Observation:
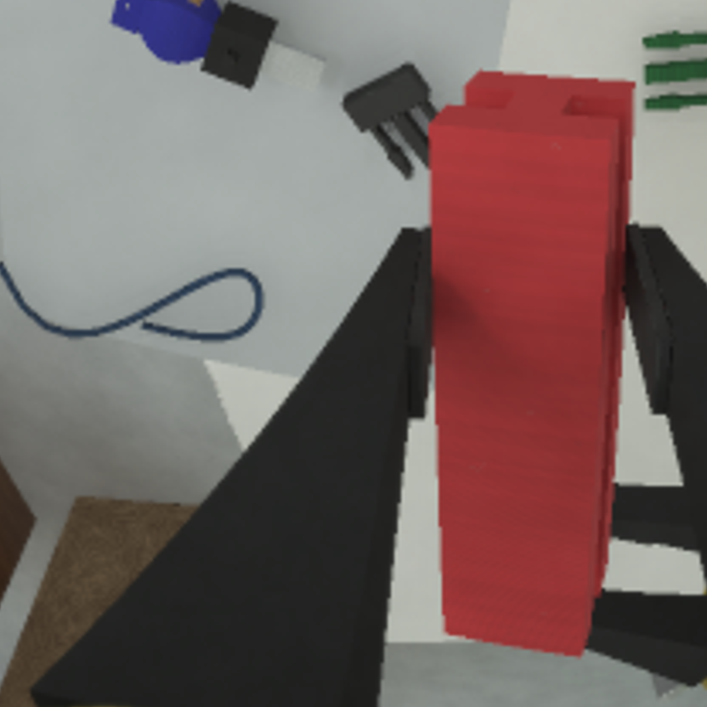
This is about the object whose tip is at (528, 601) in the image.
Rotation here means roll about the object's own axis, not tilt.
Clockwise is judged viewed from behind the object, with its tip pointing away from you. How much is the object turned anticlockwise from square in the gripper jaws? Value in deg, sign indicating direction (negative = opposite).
-15
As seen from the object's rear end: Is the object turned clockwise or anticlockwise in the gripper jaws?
clockwise
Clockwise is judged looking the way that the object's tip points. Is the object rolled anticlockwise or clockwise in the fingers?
clockwise
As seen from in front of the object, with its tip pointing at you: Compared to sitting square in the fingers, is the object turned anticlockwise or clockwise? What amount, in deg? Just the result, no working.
15 degrees anticlockwise
